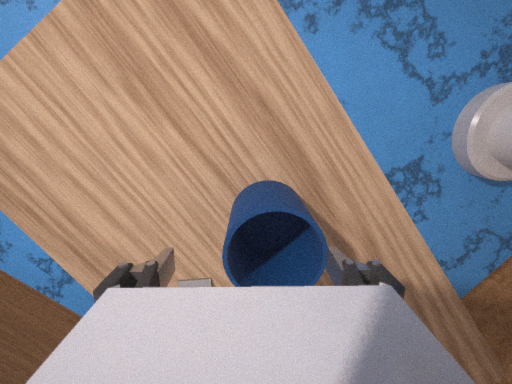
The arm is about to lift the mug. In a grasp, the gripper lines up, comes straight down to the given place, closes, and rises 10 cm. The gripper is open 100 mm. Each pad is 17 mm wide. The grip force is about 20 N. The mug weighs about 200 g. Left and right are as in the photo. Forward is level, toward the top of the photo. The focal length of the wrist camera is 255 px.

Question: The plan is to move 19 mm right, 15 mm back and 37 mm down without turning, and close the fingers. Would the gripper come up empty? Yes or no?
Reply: No

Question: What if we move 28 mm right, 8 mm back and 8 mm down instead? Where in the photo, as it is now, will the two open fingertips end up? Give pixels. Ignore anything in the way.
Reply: (218, 263) and (361, 262)

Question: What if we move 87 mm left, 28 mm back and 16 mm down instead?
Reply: (65, 283) and (201, 281)

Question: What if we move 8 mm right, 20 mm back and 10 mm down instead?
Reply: (192, 276) and (331, 275)

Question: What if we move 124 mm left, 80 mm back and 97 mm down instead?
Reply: (92, 280) and (183, 279)

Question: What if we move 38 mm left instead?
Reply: (115, 259) and (269, 258)

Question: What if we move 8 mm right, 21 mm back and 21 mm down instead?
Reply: (195, 270) and (327, 269)

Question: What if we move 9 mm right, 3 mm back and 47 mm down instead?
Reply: (201, 233) and (321, 232)

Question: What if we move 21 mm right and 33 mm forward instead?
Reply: (203, 211) and (362, 211)
